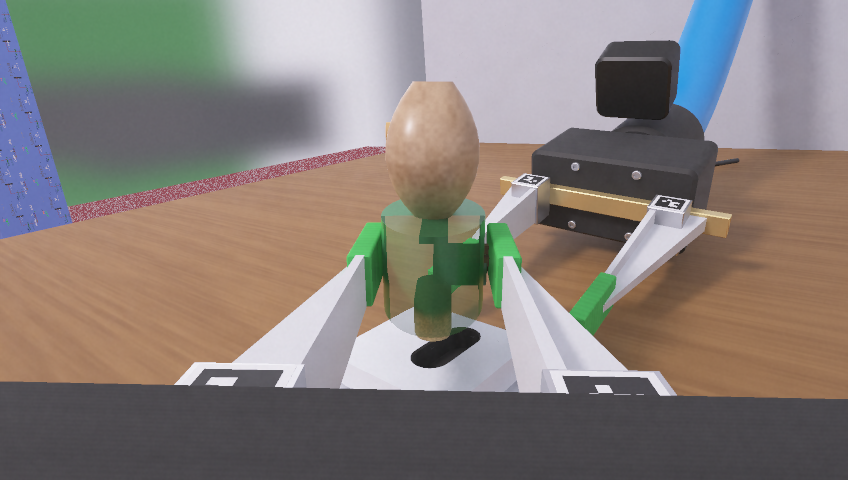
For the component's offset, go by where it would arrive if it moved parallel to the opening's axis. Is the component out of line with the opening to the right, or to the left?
left
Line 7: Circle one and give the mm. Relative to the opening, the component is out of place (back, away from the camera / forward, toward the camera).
Forward, toward the camera, 3.6 mm
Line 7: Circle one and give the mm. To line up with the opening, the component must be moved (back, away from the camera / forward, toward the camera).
Back, away from the camera, 3.6 mm
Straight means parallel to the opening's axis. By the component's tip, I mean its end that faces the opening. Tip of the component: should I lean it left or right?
Right.
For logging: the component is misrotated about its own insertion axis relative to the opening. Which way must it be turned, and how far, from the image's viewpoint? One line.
clockwise 39 degrees
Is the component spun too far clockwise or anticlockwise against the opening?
anticlockwise
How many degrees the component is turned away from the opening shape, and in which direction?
39° counterclockwise
